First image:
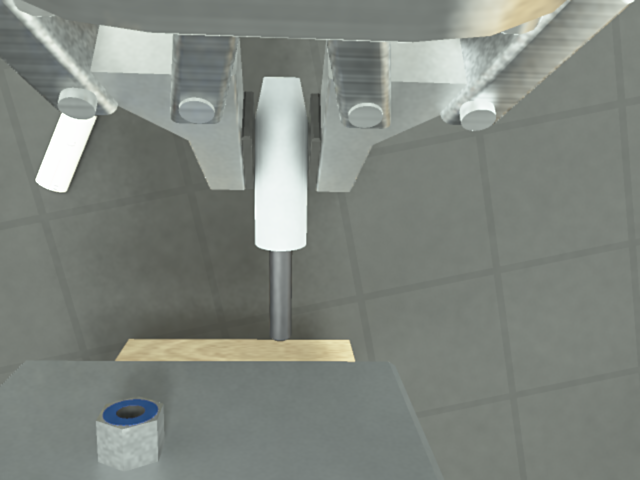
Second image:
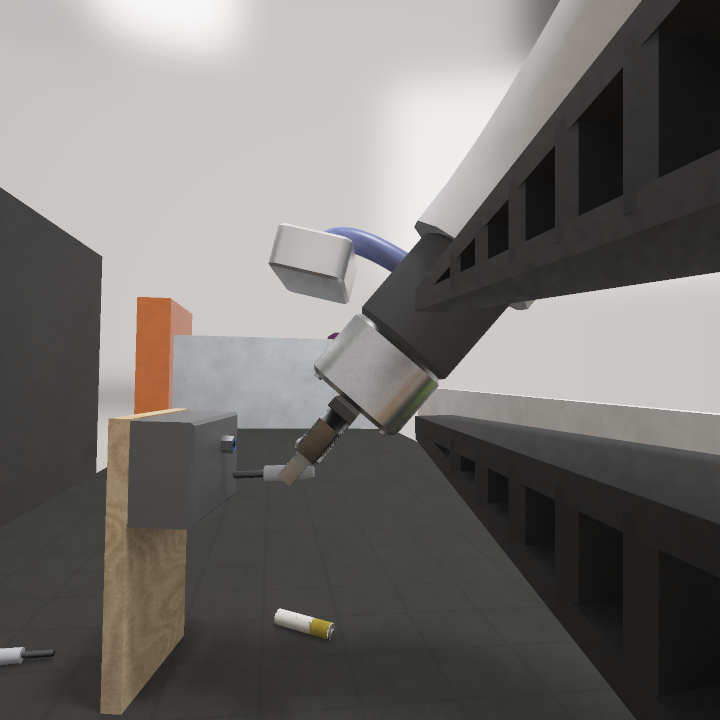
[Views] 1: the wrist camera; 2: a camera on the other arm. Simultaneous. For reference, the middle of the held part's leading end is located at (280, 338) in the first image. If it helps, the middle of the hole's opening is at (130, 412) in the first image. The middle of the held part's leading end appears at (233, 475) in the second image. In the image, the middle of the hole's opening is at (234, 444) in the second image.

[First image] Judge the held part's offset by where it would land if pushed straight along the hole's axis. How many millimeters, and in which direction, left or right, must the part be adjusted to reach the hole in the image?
25.1 mm, left
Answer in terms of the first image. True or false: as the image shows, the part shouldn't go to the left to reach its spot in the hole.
False
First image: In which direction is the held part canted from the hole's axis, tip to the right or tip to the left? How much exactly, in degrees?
1.0 deg right
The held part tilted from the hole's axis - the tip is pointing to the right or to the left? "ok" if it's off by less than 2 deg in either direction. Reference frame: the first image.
ok
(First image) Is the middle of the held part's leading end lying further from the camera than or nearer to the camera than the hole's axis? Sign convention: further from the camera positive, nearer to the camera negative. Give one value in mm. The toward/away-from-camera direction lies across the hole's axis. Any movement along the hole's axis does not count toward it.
11.0
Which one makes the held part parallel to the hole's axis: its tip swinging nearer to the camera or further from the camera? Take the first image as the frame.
nearer
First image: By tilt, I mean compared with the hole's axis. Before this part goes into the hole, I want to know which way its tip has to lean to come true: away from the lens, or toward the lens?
Toward the lens
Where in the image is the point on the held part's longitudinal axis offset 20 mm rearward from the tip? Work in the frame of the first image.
(280, 232)
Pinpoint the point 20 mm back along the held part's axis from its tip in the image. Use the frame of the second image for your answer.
(268, 473)
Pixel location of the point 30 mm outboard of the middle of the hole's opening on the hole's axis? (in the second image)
(282, 446)
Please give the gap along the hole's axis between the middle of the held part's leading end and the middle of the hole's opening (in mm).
7.1
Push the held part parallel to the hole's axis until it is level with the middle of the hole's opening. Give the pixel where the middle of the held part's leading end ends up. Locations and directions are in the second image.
(221, 474)
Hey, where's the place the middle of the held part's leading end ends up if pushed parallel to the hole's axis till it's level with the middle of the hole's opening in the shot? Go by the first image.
(279, 374)
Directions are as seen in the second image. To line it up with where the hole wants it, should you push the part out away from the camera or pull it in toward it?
Push out
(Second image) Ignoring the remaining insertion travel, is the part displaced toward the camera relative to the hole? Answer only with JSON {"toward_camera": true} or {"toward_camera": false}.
{"toward_camera": true}
